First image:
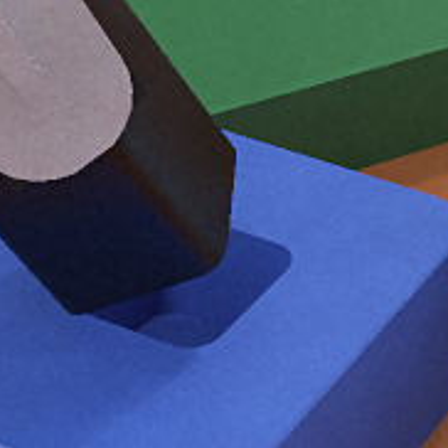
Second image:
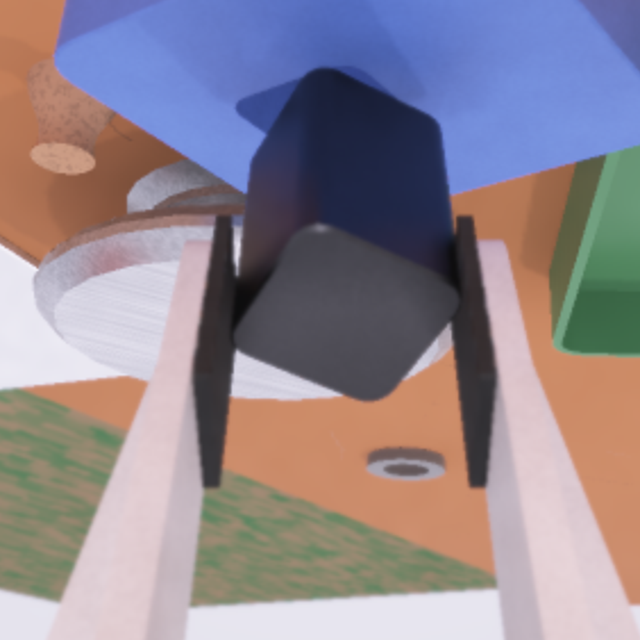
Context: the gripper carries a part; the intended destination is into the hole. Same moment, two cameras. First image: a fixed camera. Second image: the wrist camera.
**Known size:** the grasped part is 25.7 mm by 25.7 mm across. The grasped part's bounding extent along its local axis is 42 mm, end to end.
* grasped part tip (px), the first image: x=152, y=229
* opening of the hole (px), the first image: x=175, y=274
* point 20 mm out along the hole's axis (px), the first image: x=165, y=156
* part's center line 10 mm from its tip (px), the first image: x=115, y=183
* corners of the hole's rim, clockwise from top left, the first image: x=42, y=297, x=153, y=201, x=304, y=252, x=201, y=356
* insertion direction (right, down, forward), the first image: [-0.02, 0.83, 0.56]
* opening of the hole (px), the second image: x=332, y=118
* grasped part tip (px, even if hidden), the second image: x=345, y=148
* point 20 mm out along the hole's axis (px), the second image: x=325, y=224
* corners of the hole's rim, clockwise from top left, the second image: x=224, y=104, x=351, y=59, x=437, y=132, x=315, y=169
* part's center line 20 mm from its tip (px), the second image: x=345, y=222
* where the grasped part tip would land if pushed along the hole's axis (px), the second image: x=346, y=113
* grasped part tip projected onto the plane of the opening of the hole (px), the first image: x=156, y=268
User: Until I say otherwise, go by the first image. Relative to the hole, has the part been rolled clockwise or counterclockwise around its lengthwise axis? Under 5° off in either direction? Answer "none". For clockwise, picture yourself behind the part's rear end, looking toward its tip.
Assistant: counterclockwise
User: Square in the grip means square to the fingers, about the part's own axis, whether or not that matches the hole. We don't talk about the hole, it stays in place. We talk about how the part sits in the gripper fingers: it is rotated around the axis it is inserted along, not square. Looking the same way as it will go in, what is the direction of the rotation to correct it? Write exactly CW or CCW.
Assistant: CCW
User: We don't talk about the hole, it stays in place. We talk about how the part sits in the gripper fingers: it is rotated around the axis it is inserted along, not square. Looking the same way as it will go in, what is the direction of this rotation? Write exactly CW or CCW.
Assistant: CW
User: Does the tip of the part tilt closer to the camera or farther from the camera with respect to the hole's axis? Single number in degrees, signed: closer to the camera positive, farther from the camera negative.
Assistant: -6
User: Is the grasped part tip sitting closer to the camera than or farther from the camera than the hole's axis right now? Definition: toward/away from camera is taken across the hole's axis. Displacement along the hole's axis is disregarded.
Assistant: farther
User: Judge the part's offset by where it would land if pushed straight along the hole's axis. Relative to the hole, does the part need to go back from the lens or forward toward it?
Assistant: Forward toward the lens, 1.8 mm.
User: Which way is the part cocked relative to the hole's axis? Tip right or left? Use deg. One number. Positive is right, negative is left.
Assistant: 26
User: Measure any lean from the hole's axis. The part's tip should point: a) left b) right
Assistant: a
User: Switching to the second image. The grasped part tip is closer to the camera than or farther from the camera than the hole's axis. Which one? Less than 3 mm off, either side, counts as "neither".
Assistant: neither
